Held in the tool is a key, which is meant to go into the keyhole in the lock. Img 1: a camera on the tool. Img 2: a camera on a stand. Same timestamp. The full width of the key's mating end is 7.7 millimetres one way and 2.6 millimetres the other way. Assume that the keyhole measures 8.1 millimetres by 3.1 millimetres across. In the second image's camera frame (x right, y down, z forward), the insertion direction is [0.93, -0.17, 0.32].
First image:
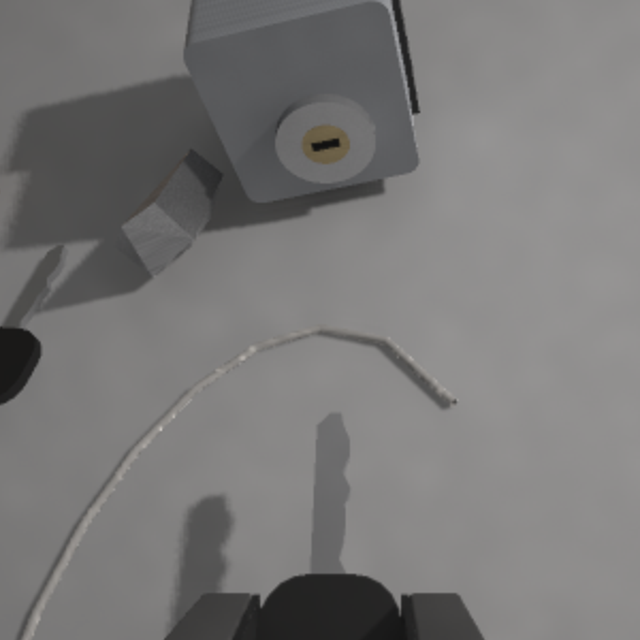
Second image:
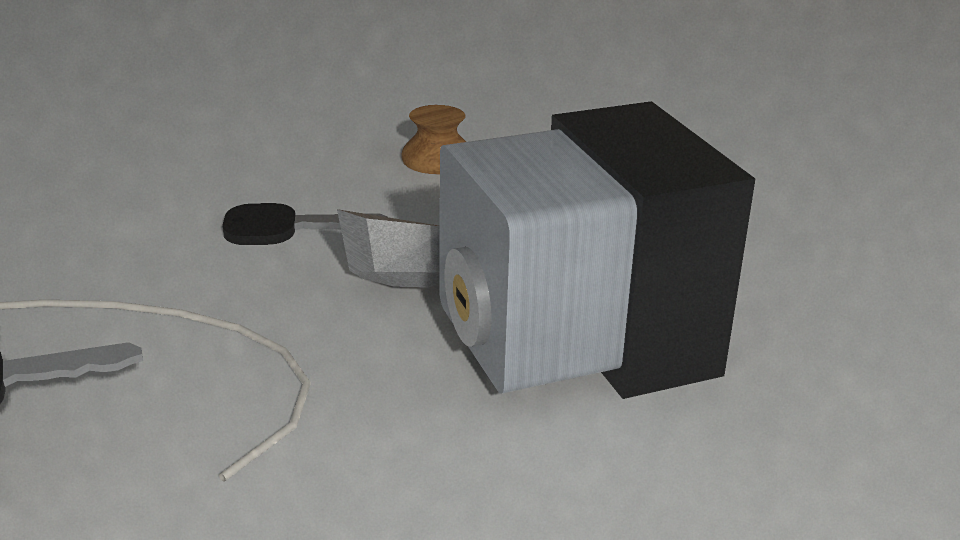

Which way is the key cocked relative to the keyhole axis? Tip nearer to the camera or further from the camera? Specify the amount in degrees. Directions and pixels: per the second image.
3 degrees nearer
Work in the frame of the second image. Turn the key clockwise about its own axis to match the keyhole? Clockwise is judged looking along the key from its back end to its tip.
no
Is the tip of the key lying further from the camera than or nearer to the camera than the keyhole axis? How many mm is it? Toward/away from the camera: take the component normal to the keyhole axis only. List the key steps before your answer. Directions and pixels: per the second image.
The second image: tip at (142, 354), keyhole at (461, 297)
The first image: tip at (336, 415), keyhole at (325, 144)
Let g be the gap along the axis, d the offset away from the second image's camera, and s the offset downward in the second image
s ≈ -0.6 mm
In the second image it looks 84.4 mm out along the axis: 0.95 g + 0.3 d = 84.4
In the first image it looks -0.2 mm across the axis (right is positive): -0.69 d + 0.72 s = -0.2
Solving: g = 88.9 mm, d = -0.3 mm
Answer: 0.3 mm nearer
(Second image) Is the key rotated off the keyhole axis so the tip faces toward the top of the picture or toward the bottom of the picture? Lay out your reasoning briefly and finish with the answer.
Tip at (142, 354)
30 mm back along its center line: (20, 372)
If it were straight, that would be at (20, 376)
The difference has a component of 3.9 px toward the top of the picture
At about 3.95 px/mm, that's 3.9 / 3.95 = 1.0 mm
Its back end leans asin(1.0 / 30) = 2° that way, so its tip points toward the bottom of the picture
Answer: down
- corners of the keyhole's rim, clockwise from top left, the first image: (310, 143), (338, 137), (341, 146), (313, 152)
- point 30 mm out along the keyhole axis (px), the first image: (328, 220)
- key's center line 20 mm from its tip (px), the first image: (333, 505)
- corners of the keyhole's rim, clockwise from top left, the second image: (456, 286), (466, 300), (466, 309), (456, 295)
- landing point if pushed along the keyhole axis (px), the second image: (461, 295)
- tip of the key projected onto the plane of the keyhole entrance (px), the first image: (325, 142)
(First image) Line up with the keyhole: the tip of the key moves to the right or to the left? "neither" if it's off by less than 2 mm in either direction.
neither
